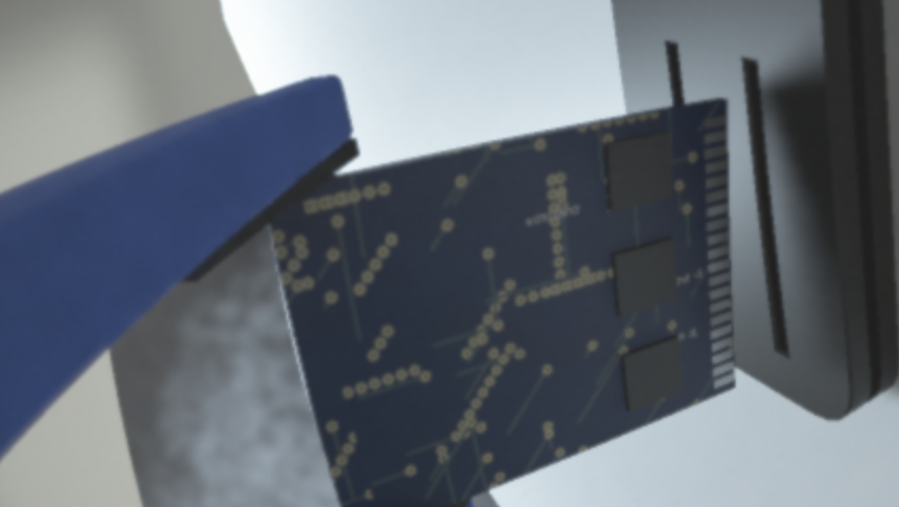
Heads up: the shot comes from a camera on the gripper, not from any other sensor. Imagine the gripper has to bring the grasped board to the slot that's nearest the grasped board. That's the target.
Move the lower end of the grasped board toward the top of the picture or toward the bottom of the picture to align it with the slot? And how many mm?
2.1 mm up

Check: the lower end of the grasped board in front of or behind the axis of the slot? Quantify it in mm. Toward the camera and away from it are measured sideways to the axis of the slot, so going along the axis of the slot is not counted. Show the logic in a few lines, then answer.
Leading end at [728, 250], slot at [765, 217]
Gap along the axis ≈ 4.7 mm
Pushed straight in, it lands at [754, 239]
Its miss has a component of 19.1 px away from the viewer
Scale that way ≈ 3.87 px/mm
Offset = 19.1 / 3.87 = 4.9 mm
Answer: 4.9 mm behind

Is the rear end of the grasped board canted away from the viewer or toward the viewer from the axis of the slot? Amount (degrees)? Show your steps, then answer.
If it were straight, the grasped board would be seen about 60° from end-on
It's seen about 56° from end-on
Its rear end leans 60 - 56 = 4° toward the viewer, so its leading end points away from the viewer
Answer: 4° toward

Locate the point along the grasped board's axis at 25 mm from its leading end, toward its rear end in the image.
[568, 300]

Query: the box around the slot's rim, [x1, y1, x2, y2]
[744, 60, 787, 355]

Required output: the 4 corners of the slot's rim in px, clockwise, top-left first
[744, 60], [755, 63], [787, 355], [776, 349]

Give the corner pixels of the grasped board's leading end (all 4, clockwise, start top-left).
[721, 98], [729, 100], [736, 386], [729, 382]

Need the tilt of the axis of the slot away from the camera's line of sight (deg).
57

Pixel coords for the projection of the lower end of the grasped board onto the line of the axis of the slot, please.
[738, 229]

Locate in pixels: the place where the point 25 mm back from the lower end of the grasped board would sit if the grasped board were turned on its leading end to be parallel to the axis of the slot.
[571, 321]
